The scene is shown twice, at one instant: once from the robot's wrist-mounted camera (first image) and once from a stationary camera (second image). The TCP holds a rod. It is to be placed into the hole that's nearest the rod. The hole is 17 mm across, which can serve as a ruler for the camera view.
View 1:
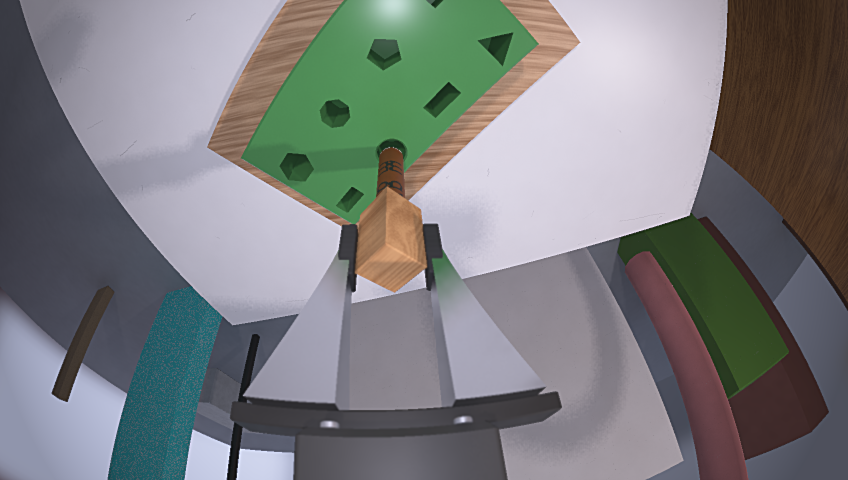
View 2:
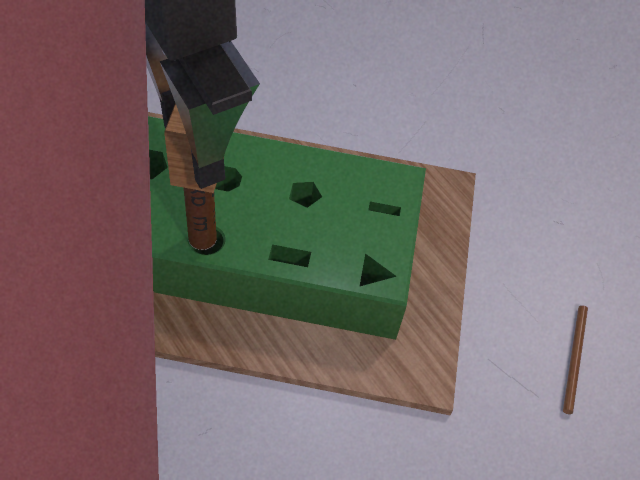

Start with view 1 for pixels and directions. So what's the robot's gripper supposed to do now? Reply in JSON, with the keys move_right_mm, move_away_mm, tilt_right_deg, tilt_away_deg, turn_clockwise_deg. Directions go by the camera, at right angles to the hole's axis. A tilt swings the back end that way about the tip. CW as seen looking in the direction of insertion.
{"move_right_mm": 0.2, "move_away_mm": -2.1, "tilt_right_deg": 1, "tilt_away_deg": 0, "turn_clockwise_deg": 0}
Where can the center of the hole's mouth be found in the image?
[391, 153]
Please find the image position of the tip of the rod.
[391, 158]
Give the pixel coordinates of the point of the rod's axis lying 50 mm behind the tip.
[390, 209]
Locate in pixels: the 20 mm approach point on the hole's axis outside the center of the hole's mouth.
[391, 169]
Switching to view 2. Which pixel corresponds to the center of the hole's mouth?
[206, 239]
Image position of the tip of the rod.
[202, 238]
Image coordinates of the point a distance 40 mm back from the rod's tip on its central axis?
[198, 189]
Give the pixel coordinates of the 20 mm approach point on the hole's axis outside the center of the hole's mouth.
[205, 216]
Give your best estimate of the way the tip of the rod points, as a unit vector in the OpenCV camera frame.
[-0.07, 0.57, 0.82]
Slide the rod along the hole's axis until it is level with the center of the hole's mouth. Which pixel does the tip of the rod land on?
[202, 240]
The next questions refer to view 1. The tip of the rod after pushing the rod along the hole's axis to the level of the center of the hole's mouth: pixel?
[391, 156]
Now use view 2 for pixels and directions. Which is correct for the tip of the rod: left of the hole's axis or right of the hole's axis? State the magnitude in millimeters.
Left, 2 mm
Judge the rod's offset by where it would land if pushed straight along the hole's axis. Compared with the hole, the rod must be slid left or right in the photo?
Right
